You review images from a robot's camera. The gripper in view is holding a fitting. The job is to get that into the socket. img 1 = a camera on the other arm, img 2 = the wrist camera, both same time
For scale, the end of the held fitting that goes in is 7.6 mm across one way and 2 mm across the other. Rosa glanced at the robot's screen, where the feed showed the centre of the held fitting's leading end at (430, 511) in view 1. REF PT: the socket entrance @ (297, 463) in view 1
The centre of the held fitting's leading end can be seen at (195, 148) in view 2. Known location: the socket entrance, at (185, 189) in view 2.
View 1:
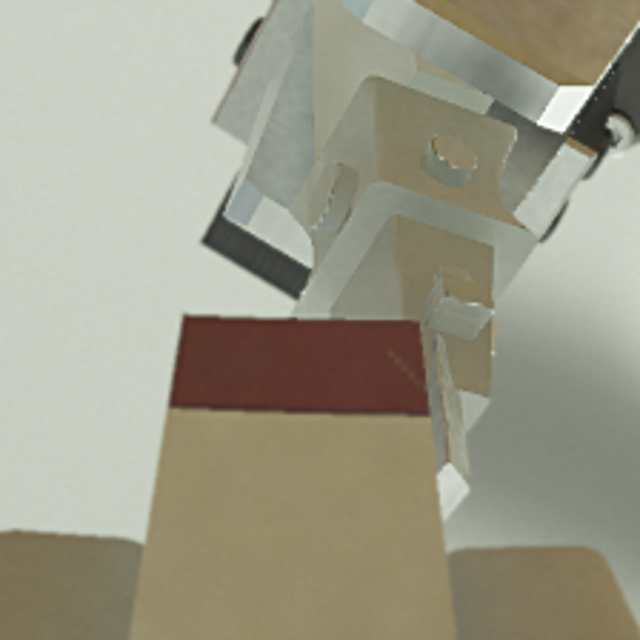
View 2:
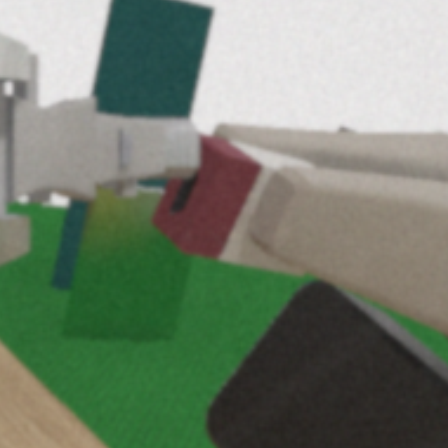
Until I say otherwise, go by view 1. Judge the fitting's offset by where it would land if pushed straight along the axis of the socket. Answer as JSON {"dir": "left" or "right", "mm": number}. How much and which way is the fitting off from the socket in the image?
{"dir": "right", "mm": 5.9}
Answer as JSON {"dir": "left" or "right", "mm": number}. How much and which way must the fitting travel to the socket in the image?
{"dir": "left", "mm": 5.9}
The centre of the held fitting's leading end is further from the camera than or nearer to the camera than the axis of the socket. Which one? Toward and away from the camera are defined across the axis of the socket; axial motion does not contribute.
further
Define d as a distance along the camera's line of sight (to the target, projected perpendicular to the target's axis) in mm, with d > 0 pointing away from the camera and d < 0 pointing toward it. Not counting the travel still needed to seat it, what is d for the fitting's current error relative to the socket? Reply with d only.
8.2
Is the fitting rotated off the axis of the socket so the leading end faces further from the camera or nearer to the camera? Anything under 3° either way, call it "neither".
further
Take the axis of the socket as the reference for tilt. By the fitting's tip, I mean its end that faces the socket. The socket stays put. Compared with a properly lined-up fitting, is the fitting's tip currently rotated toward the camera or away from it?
The tip is rotated 13° away from the camera.
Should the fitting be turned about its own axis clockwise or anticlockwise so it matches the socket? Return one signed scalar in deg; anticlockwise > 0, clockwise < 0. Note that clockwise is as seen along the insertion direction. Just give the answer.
-23
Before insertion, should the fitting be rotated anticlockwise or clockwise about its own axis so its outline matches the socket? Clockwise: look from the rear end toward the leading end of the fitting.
clockwise
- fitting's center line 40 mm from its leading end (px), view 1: (391, 58)
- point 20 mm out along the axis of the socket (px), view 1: (302, 246)
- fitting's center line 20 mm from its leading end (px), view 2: (52, 148)
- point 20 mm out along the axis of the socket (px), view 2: (65, 161)
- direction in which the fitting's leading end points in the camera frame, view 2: [0.92, 0.00, 0.40]
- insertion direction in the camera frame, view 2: [0.85, 0.20, 0.48]
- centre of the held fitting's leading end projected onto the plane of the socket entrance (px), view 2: (234, 159)
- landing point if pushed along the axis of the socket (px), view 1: (440, 600)
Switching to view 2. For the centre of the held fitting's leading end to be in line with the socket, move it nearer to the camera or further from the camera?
further
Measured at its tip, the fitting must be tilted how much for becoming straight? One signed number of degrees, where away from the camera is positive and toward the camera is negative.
+5°
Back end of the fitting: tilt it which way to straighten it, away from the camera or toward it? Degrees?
Toward the camera, 5°
